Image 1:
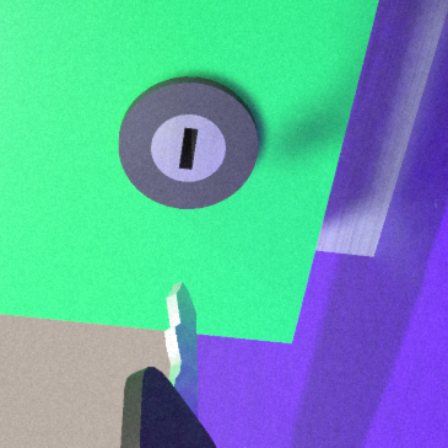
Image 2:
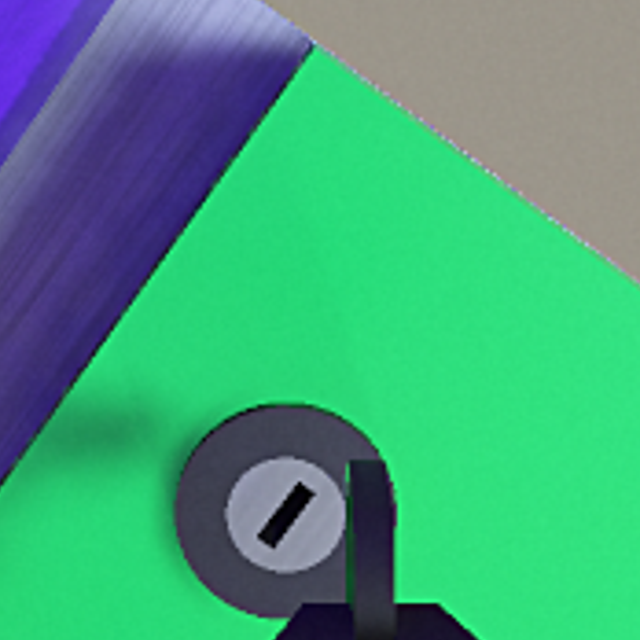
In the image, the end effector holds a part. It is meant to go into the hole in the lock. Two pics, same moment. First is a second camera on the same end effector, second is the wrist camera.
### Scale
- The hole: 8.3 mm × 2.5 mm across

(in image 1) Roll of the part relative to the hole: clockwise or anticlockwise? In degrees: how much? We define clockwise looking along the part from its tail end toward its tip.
anticlockwise, 36 degrees
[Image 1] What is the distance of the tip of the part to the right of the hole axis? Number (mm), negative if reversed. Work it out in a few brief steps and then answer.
Tip at (180, 288), hole at (188, 148)
Gap along the axis ≈ 26.6 mm
Pushed straight in, it lands at (180, 205)
Its miss has a component of 8.1 px to the left
Scale that way ≈ 5.36 px/mm
Offset = 8.1 / 5.36 = 1.5 mm
Answer: -1.5
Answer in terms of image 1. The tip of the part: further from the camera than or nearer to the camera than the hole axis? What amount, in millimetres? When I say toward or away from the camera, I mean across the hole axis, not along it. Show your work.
Image 1: tip at (180, 288), hole at (188, 148)
Image 2: tip at (353, 494), hole at (285, 515)
Let g be the gap along the axis, d the offset away from image 1's camera, and s the offset to the right in image 1
s ≈ -1.5 mm
In image 1 it looks 23.2 mm out along the axis: 0.47 g + 0.88 d + 0.01 s = 23.2
In image 2 it looks -2.3 mm out along the axis: 0.28 g - 0.86 d - 0.42 s = -2.3
Solving: g = 26.7 mm, d = 12.1 mm
Answer: further, 12.1 mm
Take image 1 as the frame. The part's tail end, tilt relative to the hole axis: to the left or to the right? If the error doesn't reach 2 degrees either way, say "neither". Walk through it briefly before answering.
Tip at (180, 288)
30 mm back along its center line: (180, 408)
If it were straight, that would be at (180, 408)
The difference has a component of 0.0 px to the left
At about 6.8 px/mm, that's 0.0 / 6.8 = 0.0 mm
Its tail end leans asin(0.0 / 30) = 0° that way
Answer: neither
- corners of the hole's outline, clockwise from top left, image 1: (184, 127), (198, 128), (192, 169), (178, 168)
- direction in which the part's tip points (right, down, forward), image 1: [0.00, -0.63, 0.77]
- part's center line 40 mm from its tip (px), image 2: (366, 632)
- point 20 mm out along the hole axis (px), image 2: (283, 569)
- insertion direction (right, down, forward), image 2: [0.00, -0.23, 0.97]
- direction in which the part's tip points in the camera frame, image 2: [0.00, -0.23, 0.97]
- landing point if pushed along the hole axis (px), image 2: (347, 431)
